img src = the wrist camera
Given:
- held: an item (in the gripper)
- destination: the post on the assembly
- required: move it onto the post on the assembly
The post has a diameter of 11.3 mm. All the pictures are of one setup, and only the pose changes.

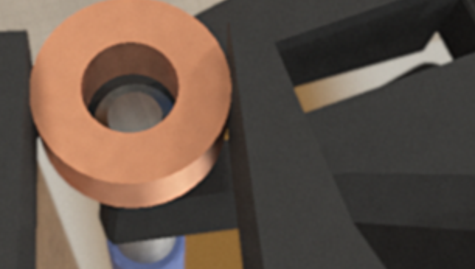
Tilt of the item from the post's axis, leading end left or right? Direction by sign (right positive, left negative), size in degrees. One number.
0
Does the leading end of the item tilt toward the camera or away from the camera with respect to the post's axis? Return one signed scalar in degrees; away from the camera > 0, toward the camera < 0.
-1
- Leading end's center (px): (132, 116)

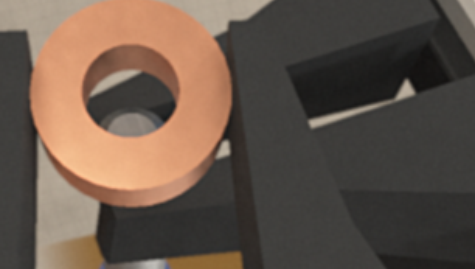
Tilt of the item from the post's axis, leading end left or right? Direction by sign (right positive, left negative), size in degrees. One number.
0
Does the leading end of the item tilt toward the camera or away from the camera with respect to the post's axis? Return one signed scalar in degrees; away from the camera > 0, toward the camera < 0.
11
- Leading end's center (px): (131, 113)

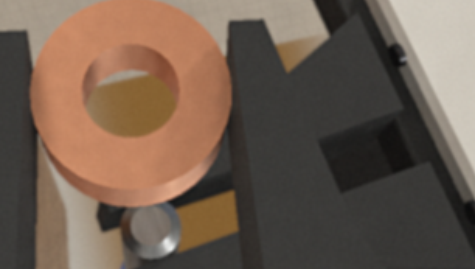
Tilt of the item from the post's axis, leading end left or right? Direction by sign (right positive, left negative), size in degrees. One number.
0
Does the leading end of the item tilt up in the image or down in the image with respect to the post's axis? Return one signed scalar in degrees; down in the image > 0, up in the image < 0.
0
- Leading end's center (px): (131, 113)

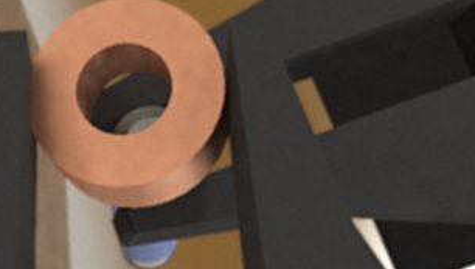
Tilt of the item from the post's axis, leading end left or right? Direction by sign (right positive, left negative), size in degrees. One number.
9
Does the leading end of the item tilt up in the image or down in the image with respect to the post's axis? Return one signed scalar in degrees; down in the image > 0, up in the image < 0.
8
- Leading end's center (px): (137, 115)

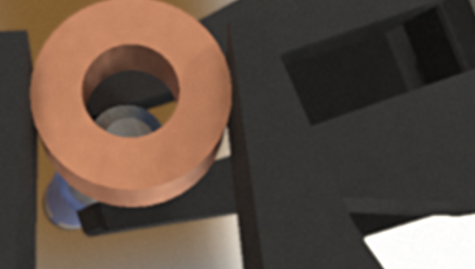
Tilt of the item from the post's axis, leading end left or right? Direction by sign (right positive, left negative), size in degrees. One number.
7
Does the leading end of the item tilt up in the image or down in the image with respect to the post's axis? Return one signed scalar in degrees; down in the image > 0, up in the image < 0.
9
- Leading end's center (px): (131, 113)
